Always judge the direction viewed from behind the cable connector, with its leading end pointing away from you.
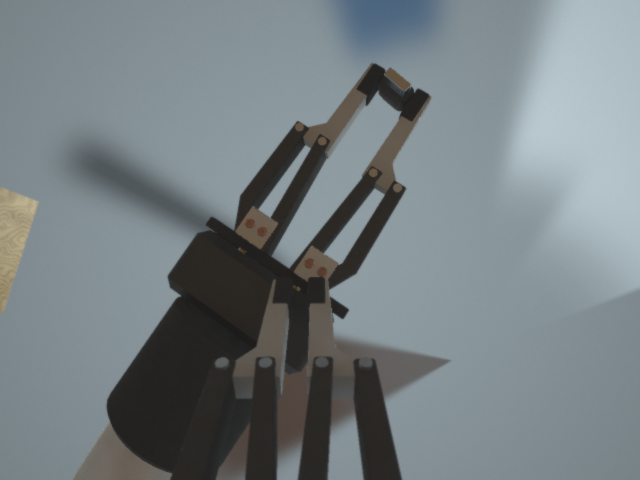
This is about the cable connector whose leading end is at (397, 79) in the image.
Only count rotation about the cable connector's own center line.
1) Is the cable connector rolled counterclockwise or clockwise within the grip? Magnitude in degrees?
10° counterclockwise

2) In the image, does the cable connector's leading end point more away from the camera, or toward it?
Toward
